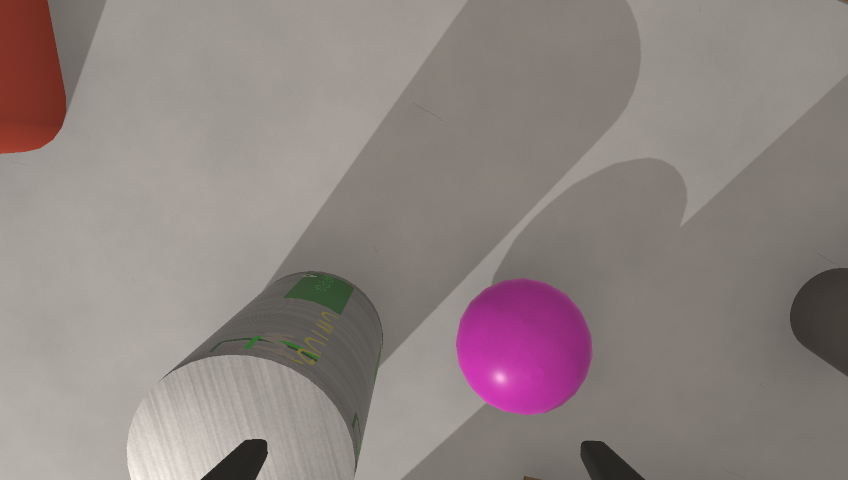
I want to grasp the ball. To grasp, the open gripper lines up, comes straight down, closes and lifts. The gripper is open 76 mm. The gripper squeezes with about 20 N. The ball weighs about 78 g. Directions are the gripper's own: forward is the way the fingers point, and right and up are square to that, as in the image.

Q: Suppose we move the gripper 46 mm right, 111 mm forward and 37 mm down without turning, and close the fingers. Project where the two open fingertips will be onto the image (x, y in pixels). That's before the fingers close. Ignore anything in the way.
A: (441, 383) and (601, 384)

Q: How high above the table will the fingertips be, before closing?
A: 35 mm

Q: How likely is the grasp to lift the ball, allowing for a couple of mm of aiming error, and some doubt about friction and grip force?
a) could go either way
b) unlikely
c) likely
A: a

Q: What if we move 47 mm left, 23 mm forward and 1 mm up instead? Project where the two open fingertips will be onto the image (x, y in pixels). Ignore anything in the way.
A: (129, 399) and (394, 400)
